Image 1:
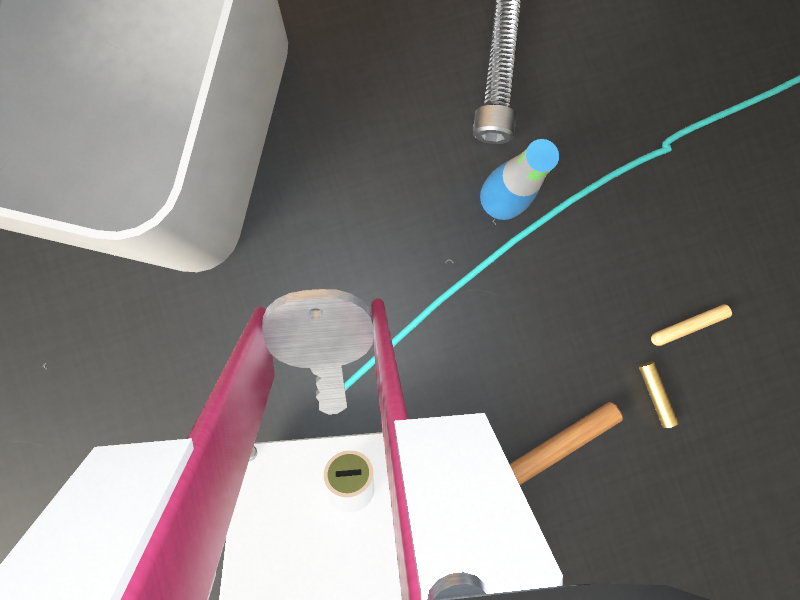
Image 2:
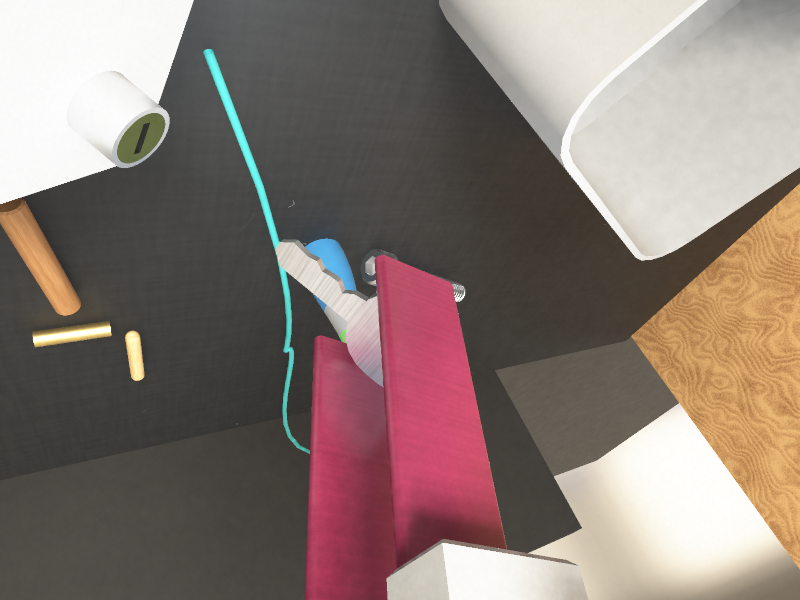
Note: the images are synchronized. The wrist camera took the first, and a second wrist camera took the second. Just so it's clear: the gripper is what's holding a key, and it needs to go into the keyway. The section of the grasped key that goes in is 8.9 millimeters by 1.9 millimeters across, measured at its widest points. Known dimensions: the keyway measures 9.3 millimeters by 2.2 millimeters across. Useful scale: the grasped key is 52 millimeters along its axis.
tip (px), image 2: (279,244)
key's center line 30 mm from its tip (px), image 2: (375,323)
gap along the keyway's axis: 42.0 mm
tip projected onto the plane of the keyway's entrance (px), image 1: (342,473)
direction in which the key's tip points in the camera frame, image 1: [0.00, 0.68, 0.74]
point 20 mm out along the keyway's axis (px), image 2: (206,191)
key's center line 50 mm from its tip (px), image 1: (313,299)
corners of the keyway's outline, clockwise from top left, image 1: (335,471), (361,469), (361,474), (335,477)
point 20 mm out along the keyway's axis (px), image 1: (344,446)
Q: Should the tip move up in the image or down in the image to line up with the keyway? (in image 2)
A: down
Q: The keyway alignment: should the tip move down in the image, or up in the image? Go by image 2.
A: down
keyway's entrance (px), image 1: (348,473)
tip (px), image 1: (332,411)
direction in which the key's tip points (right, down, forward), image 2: [-0.77, -0.64, -0.02]
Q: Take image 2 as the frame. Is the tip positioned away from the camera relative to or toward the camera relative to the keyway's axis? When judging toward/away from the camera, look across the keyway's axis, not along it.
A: toward
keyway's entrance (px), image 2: (141,138)
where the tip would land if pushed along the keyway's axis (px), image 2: (144,132)
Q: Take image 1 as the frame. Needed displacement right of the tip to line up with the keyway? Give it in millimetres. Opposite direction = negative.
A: 1.9
